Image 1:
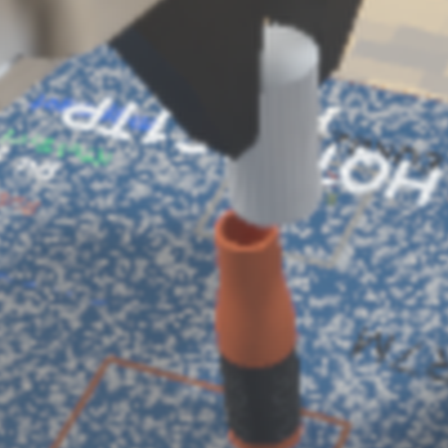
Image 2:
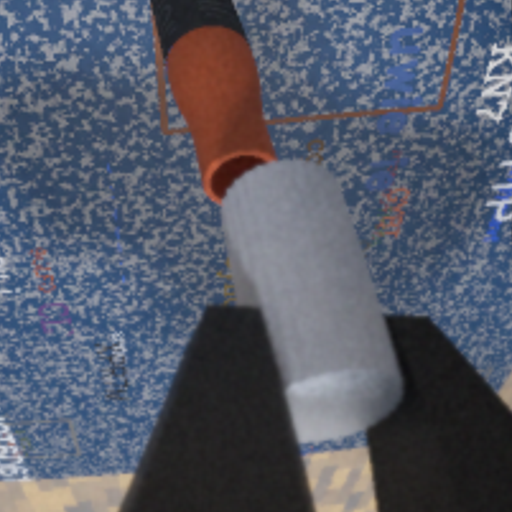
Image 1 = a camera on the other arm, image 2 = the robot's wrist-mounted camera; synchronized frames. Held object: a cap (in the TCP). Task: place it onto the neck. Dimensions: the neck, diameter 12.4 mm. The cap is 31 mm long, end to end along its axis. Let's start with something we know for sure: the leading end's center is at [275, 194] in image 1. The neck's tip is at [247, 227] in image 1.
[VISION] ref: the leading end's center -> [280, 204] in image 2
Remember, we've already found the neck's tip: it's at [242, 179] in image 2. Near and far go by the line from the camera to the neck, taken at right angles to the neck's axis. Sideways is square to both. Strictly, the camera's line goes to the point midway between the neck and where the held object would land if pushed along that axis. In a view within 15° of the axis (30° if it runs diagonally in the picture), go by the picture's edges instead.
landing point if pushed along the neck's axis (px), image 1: [279, 246]
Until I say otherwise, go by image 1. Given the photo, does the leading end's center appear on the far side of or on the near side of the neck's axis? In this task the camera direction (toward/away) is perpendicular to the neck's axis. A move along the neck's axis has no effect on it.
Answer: near side
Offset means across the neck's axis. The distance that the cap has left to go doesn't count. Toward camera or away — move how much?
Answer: 5.7 mm away from the camera.
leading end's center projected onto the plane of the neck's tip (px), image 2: [261, 140]
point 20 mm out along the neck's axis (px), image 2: [267, 282]
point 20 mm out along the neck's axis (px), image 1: [239, 146]
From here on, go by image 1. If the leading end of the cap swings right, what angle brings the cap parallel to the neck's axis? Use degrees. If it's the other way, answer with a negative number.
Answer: +0.3
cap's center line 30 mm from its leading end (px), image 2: [329, 402]
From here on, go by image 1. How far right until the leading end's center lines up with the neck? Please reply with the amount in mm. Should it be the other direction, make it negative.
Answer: -5.7
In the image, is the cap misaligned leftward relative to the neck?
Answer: No
